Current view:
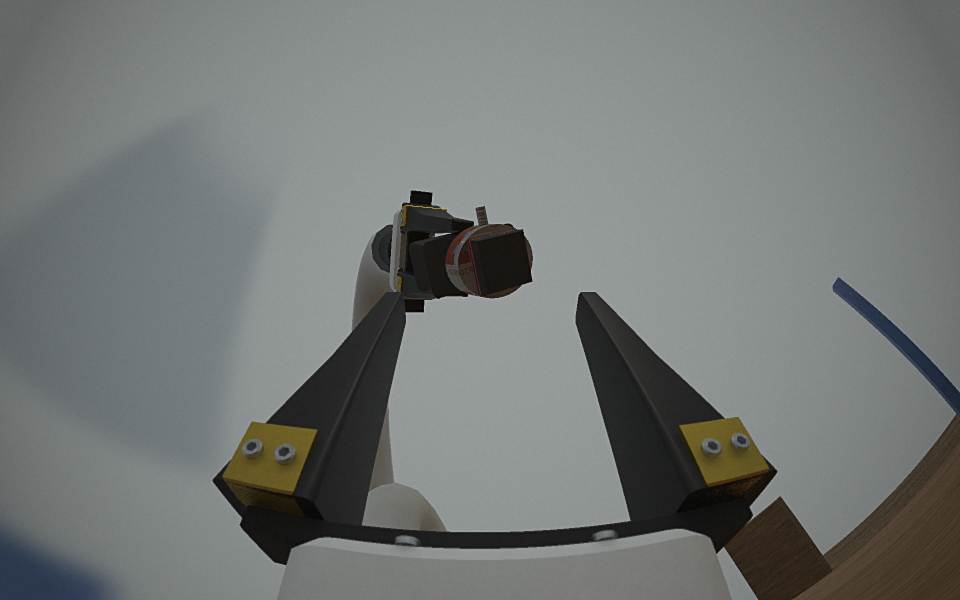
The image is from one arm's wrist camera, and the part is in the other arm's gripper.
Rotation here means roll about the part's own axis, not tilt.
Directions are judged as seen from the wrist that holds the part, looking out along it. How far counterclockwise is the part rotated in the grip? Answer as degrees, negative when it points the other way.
-17
